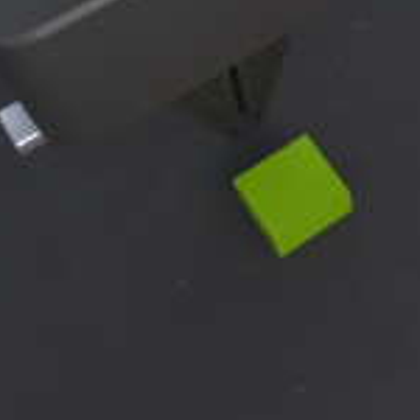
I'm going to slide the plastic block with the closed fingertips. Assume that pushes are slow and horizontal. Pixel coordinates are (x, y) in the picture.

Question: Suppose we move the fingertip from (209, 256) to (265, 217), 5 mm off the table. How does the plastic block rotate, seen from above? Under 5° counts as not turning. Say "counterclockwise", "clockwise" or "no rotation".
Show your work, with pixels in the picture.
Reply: In the picture, it goes mostly right.
The center of mass is at (293, 195).
The push's line passes through the center of mass.
Pushing right, through the center of mass, slides it with almost no turn.
Answer: no rotation
